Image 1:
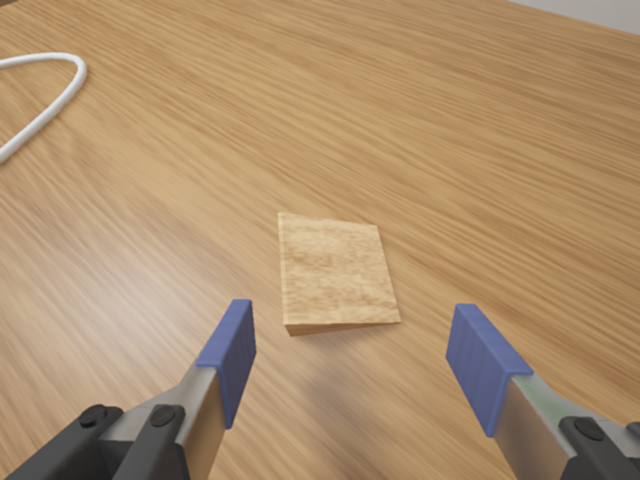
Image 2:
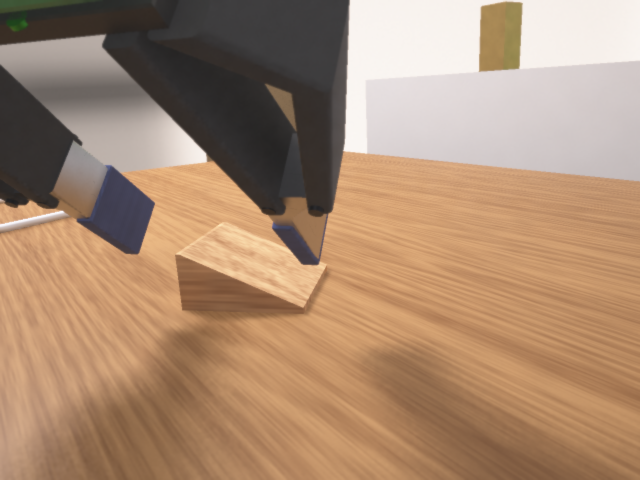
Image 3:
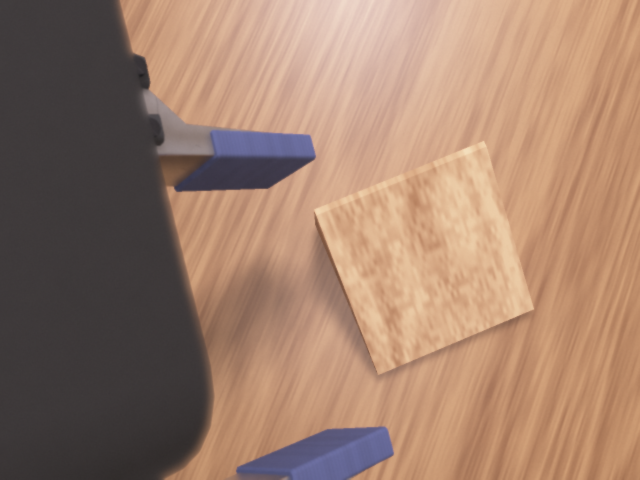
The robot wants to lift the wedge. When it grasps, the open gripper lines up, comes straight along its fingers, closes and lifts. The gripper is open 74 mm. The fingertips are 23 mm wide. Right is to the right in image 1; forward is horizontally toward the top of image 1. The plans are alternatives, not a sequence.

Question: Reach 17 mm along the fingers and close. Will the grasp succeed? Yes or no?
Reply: No

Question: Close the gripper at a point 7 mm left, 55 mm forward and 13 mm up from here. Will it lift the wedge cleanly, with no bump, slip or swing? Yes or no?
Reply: No

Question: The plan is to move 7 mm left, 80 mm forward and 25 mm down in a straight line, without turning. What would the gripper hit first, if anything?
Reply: Nothing

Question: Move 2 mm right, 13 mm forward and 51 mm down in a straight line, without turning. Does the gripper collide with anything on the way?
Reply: Yes.

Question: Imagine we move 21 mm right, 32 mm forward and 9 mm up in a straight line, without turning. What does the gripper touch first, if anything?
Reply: Nothing
